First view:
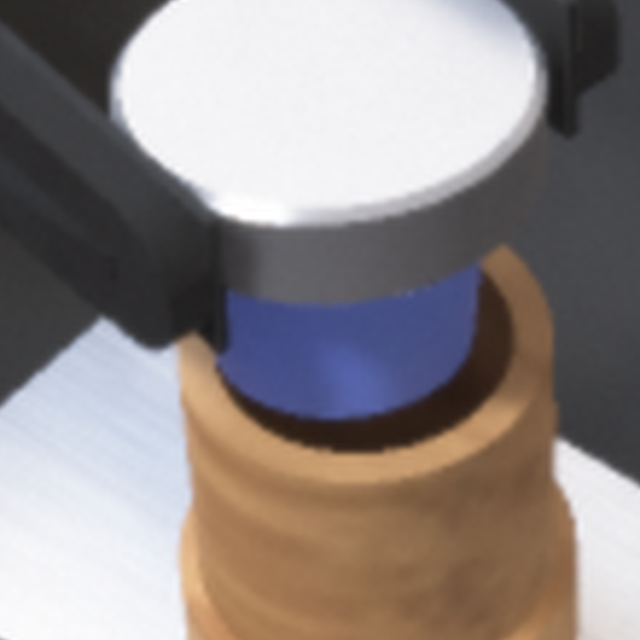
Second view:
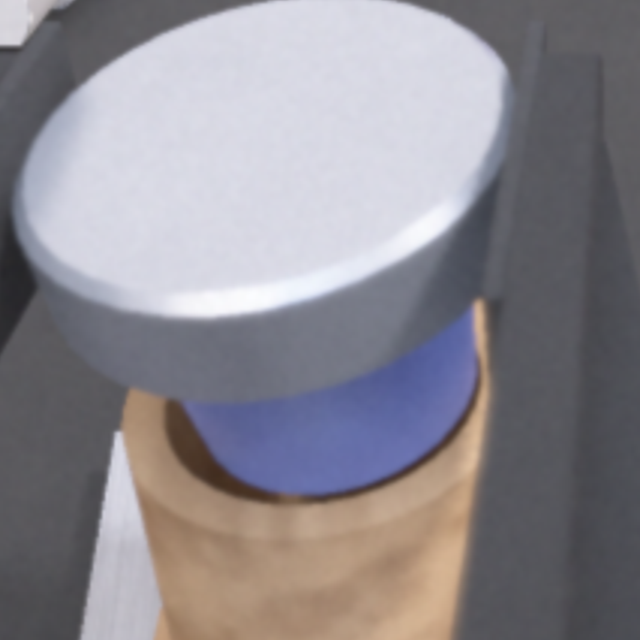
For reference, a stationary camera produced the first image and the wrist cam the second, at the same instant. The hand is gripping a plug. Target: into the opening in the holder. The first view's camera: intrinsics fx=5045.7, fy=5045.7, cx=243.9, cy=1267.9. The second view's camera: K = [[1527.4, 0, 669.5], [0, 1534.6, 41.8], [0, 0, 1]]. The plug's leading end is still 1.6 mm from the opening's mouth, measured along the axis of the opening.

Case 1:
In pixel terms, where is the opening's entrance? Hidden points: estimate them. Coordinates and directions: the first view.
[363, 341]

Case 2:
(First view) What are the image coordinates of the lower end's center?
[342, 331]

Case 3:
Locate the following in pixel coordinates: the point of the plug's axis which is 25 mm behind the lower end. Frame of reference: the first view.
[328, 107]

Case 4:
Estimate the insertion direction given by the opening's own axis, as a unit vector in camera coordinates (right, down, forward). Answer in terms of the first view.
[0.06, 0.55, 0.83]

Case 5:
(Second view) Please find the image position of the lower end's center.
[340, 381]

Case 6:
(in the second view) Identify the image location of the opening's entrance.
[325, 387]

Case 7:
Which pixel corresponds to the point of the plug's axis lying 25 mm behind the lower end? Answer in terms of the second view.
[276, 159]

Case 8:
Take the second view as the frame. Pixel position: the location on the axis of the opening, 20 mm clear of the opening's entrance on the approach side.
[298, 201]

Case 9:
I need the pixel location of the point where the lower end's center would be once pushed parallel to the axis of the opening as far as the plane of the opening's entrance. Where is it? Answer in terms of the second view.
[341, 395]

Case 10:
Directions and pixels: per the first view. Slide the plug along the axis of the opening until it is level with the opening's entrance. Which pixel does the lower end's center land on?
[342, 343]

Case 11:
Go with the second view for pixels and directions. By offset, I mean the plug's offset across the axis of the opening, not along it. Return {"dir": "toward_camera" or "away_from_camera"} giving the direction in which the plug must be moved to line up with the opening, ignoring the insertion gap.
{"dir": "away_from_camera"}

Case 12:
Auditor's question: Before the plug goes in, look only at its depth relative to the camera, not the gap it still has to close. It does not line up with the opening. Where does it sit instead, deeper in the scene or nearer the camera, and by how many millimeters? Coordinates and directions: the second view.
Nearer the camera, 1.5 mm

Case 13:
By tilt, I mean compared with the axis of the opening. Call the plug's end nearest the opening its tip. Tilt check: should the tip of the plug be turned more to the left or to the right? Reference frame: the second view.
left

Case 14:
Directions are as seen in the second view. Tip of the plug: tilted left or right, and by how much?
Right by 6°

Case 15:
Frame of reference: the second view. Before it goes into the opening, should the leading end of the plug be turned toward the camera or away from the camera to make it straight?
toward

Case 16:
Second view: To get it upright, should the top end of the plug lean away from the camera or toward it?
away

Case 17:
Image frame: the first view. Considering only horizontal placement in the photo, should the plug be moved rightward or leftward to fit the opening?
It should be moved rightward.

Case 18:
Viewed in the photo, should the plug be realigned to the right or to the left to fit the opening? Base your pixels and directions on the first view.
Right
